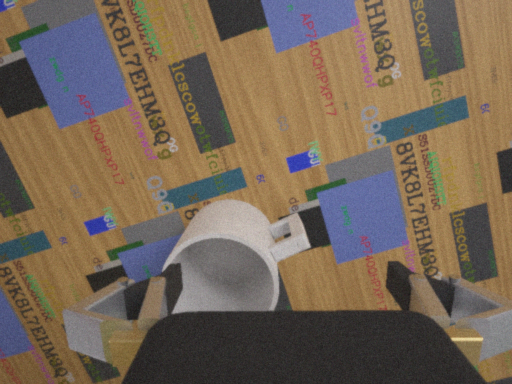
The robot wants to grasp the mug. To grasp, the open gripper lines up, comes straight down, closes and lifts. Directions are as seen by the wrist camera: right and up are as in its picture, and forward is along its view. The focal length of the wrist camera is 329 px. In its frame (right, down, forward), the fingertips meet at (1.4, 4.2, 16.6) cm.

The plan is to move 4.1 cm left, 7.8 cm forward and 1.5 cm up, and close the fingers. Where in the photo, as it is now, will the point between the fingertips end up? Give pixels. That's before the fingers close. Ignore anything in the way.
(219, 228)

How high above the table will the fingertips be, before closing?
5.9 cm

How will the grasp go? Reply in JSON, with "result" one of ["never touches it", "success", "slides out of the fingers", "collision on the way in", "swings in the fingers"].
{"result": "collision on the way in"}

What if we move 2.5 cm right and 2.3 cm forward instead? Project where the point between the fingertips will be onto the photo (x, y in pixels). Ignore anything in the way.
(323, 265)

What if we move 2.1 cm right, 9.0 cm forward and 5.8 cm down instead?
(300, 319)

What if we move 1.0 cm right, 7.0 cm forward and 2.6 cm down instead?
(289, 287)

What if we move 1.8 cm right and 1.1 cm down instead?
(318, 296)

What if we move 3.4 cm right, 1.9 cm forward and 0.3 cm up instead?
(341, 262)

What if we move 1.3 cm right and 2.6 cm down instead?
(309, 326)

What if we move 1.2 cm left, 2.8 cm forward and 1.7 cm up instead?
(259, 233)

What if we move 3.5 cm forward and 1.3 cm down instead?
(278, 281)
